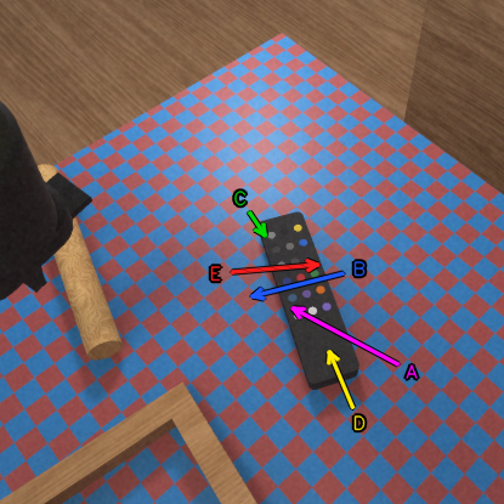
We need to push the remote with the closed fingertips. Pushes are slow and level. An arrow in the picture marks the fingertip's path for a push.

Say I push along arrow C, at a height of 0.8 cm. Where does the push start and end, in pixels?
From (249, 212) to (264, 235)

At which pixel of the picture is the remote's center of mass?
(305, 294)

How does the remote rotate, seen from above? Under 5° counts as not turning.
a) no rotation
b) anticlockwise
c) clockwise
a
